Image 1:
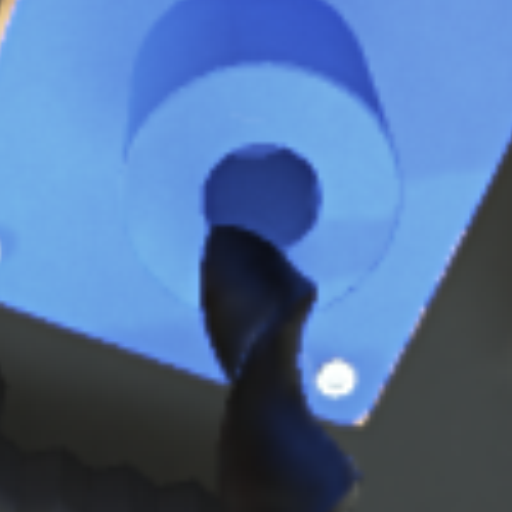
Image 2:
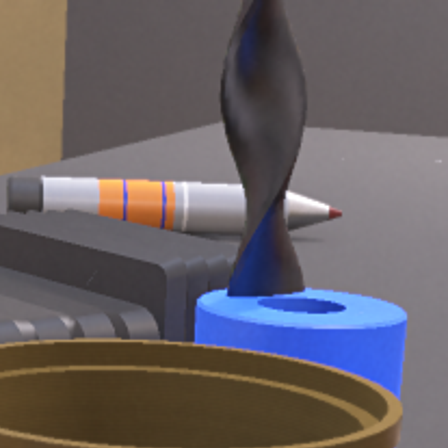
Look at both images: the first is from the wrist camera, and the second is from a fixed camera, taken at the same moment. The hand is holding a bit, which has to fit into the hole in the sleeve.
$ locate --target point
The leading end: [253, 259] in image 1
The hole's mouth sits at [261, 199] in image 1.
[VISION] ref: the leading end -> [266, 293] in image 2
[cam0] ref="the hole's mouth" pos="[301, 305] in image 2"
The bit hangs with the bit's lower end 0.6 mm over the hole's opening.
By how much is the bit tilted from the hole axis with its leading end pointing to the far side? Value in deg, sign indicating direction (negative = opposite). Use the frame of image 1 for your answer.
-4

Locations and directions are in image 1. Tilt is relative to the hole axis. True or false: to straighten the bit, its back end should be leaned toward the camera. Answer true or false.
true

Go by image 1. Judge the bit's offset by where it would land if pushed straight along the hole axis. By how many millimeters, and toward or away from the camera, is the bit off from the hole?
5.2 mm away from the camera.

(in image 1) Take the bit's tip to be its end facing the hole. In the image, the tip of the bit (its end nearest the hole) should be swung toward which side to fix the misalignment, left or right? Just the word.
right
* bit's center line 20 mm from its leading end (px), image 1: [274, 392]
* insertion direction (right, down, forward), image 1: [0.11, -0.31, 0.94]
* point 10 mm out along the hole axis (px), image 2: [308, 217]
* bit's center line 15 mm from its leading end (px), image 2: [264, 162]
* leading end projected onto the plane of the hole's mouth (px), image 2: [265, 297]
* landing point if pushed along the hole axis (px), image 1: [252, 256]

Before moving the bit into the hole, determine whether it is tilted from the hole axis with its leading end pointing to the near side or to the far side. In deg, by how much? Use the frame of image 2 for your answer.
0°
